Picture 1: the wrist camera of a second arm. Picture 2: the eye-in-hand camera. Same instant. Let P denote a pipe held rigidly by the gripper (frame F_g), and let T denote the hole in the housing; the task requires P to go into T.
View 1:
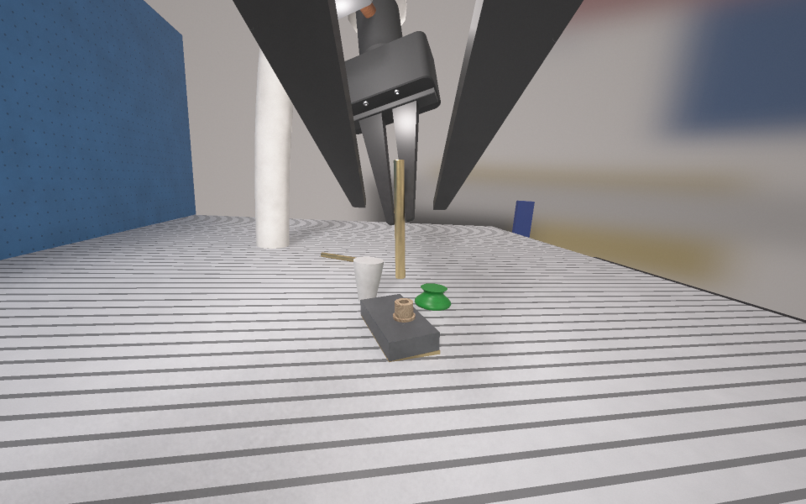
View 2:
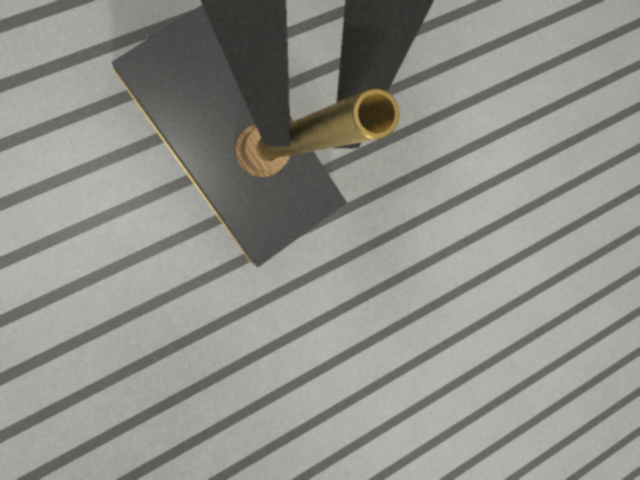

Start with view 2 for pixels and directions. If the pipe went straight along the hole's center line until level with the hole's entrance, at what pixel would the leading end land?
(260, 148)
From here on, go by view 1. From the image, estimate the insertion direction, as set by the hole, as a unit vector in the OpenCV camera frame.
[0.01, 0.97, 0.24]
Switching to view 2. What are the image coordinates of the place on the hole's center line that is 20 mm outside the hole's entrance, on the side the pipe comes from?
(277, 145)
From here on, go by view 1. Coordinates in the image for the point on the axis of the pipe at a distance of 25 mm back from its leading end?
(400, 252)
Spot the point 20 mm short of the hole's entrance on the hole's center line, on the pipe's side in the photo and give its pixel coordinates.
(403, 282)
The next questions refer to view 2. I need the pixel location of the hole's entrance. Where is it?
(268, 148)
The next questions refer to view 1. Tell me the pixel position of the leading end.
(400, 277)
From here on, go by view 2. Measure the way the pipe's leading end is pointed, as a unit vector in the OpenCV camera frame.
[-0.25, -0.08, 0.96]
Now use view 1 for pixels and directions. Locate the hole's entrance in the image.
(403, 301)
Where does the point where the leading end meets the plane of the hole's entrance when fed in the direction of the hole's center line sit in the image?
(400, 301)
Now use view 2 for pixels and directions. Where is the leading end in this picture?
(271, 145)
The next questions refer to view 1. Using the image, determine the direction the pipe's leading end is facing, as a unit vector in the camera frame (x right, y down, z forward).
[0.01, 0.97, 0.24]
